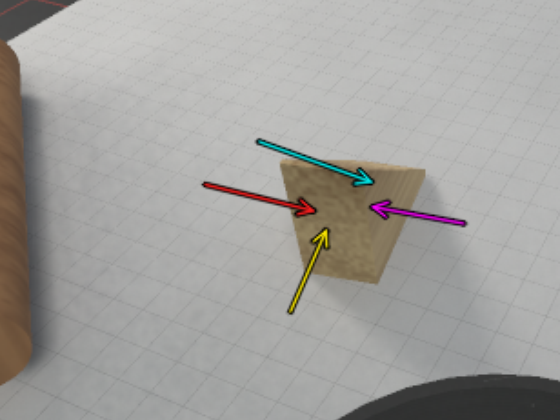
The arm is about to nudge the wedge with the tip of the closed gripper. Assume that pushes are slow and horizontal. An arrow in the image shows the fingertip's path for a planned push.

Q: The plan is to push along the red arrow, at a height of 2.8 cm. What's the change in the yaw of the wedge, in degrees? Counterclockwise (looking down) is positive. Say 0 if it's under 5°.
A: 27
